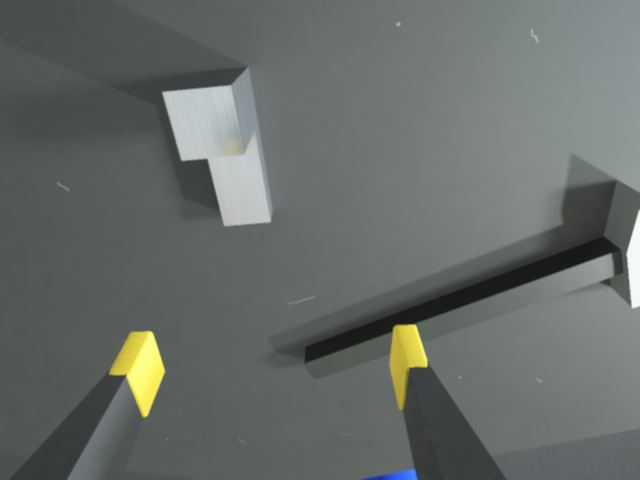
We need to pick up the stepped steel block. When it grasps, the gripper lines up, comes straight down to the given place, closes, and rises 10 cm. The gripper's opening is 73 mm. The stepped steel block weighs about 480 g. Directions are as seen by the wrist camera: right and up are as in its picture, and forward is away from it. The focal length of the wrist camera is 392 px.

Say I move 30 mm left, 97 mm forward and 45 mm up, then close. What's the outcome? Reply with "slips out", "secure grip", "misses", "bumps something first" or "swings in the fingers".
misses

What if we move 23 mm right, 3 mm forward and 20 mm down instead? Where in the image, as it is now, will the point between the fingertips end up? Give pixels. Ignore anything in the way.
(348, 409)

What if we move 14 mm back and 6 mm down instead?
(270, 382)
